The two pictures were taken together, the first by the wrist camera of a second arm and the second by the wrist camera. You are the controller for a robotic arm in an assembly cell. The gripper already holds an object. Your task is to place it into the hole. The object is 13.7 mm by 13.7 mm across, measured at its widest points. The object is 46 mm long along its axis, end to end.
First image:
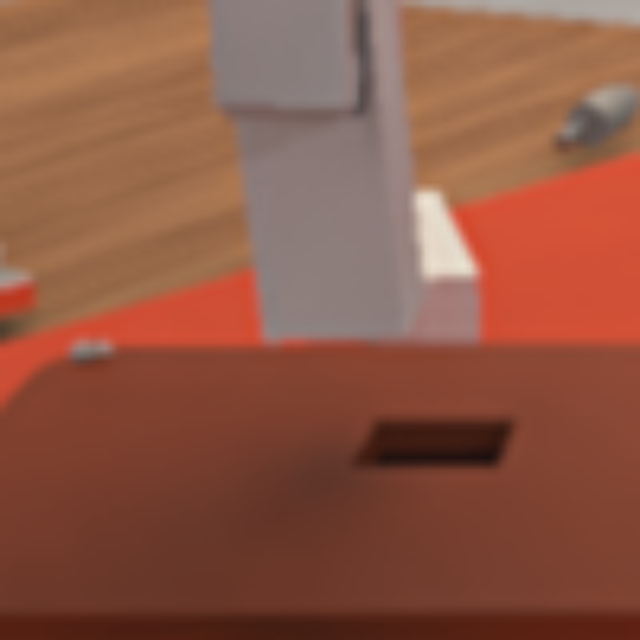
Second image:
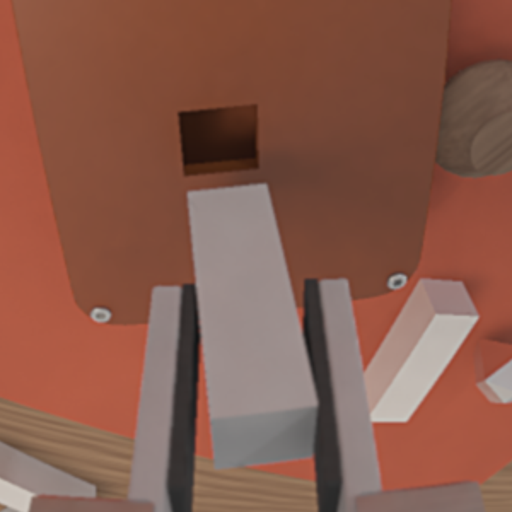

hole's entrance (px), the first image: (436, 441)
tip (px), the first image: (347, 318)
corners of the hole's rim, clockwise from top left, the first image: (376, 418), (517, 417), (499, 466), (351, 466)
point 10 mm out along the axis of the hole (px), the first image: (429, 346)
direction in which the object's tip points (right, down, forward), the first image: [0.04, 0.91, 0.42]
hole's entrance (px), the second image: (219, 141)
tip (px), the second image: (228, 217)
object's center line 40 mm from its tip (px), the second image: (258, 402)
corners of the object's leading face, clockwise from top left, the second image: (187, 191), (266, 183), (267, 241), (193, 249)
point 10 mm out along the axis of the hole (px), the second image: (225, 172)
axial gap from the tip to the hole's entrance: 12.8 mm
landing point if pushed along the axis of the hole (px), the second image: (221, 175)
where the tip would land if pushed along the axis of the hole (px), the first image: (358, 441)
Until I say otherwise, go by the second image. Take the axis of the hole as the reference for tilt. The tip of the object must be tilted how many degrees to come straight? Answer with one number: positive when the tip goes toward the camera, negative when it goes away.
-2°
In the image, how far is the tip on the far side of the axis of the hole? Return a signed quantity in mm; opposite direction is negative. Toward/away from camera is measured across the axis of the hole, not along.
7.9
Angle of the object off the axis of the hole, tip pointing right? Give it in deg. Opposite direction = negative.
0
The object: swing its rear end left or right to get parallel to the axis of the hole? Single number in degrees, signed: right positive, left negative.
0
